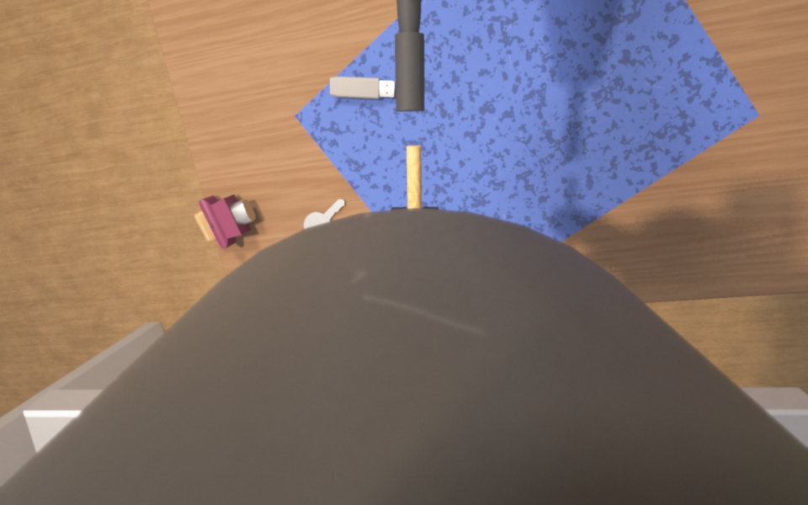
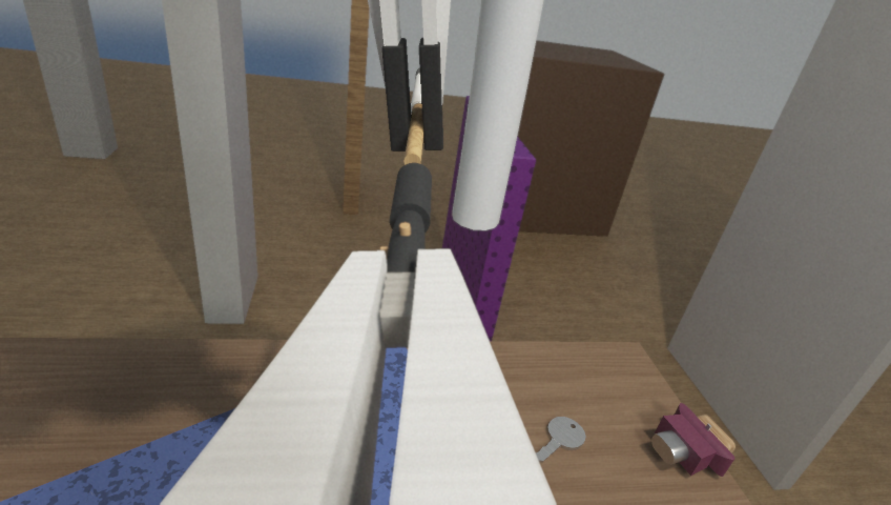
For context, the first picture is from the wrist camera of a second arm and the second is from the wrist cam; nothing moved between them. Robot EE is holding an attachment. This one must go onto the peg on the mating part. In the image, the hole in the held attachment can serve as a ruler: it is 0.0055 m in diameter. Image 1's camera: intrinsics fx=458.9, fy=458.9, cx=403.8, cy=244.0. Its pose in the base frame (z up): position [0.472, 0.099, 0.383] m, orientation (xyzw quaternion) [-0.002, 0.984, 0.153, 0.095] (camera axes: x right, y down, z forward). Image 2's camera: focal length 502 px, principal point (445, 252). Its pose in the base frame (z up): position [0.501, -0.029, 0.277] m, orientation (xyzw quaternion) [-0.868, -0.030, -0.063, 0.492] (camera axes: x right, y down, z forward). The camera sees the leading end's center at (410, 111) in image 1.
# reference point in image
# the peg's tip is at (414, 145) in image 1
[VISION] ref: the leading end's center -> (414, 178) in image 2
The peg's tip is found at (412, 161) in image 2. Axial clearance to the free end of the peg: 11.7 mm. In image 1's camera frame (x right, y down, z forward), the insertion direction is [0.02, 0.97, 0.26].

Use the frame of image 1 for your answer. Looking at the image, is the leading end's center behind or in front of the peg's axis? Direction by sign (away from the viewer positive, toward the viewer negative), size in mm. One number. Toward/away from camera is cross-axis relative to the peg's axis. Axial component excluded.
0.1
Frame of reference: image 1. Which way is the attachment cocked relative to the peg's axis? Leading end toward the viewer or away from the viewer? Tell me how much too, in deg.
0°
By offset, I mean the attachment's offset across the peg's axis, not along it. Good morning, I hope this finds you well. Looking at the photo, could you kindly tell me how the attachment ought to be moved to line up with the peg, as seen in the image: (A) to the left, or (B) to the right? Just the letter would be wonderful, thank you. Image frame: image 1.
B
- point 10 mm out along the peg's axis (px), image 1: (413, 116)
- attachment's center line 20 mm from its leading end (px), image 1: (409, 48)
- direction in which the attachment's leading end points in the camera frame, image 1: [0.02, 0.97, 0.26]
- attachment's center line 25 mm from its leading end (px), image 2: (409, 223)
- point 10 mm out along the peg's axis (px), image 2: (410, 175)
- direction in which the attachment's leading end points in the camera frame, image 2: [0.00, -0.55, 0.83]
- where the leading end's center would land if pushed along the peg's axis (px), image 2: (416, 161)
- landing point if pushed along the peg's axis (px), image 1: (410, 145)
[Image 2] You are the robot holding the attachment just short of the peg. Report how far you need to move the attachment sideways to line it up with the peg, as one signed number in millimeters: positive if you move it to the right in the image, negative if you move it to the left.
-1.1 mm
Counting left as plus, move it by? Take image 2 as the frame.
1.1 mm
